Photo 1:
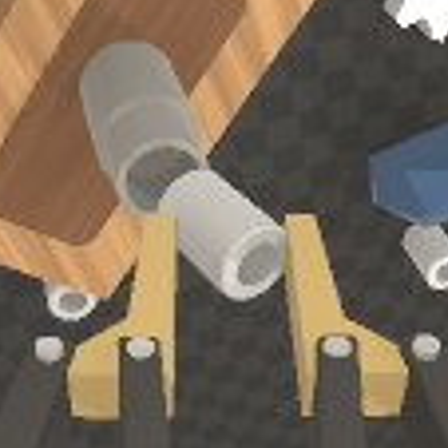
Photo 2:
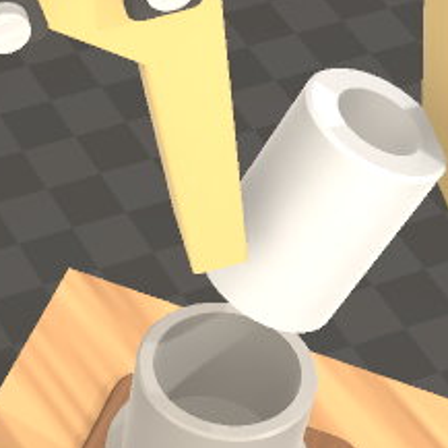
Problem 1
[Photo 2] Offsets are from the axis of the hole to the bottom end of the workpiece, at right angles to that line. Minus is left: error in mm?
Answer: 2.1 mm

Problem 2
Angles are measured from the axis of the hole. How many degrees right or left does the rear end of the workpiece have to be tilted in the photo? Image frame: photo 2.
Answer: 18° left.

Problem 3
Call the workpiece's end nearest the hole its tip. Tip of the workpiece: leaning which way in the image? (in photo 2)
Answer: Left

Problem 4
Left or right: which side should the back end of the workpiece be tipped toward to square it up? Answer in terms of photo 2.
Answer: Left

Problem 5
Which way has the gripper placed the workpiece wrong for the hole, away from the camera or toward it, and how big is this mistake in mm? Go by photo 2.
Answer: Away from the camera, 3.1 mm.

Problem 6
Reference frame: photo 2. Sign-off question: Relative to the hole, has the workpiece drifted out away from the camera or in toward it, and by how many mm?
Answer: Out away from the camera, 3.1 mm

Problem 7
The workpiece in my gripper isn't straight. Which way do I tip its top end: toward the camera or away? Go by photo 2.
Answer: Toward the camera.

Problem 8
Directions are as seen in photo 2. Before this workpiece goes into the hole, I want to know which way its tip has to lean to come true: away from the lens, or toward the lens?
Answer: Away from the lens
